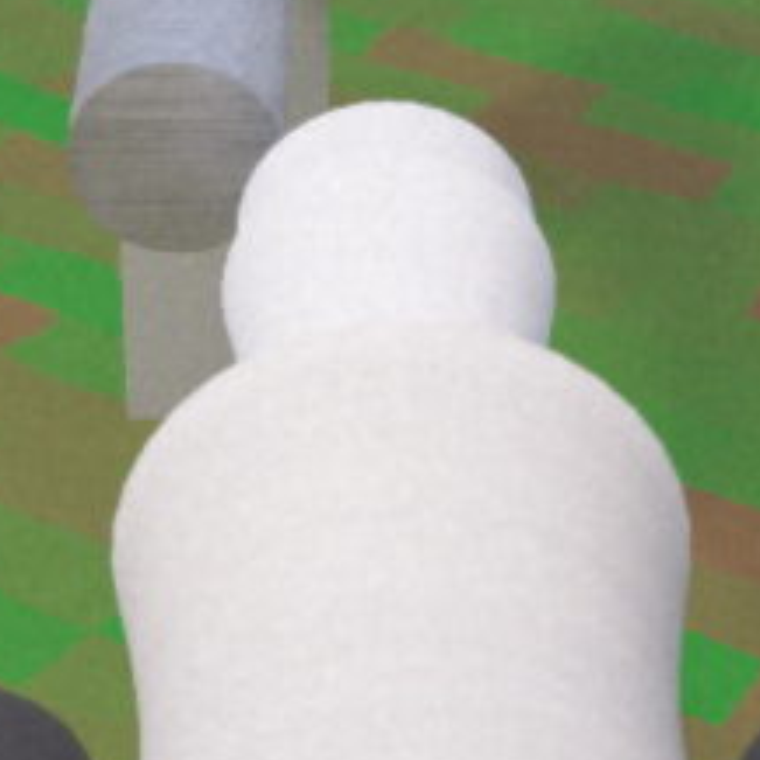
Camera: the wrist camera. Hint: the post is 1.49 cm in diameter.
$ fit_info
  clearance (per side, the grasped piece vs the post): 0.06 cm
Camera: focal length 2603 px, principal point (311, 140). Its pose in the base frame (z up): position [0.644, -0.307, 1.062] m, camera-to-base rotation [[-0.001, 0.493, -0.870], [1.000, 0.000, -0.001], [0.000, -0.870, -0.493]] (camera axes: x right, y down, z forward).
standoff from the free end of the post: 4.6 mm
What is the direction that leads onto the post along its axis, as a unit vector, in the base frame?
[-1.00, 0.00, 0.00]
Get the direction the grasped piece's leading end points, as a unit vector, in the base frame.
[-1.00, 0.00, 0.00]
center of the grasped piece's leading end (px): (385, 230)
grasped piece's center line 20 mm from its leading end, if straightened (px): (393, 405)
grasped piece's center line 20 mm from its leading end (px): (394, 404)
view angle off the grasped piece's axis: 32°
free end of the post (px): (176, 159)
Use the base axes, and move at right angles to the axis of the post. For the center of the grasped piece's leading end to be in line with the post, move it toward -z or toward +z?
+z
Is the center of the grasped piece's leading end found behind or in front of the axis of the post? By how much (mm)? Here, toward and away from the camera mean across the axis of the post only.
2.4 mm behind
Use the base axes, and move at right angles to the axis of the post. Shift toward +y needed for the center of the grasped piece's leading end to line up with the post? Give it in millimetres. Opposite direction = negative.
-14.1
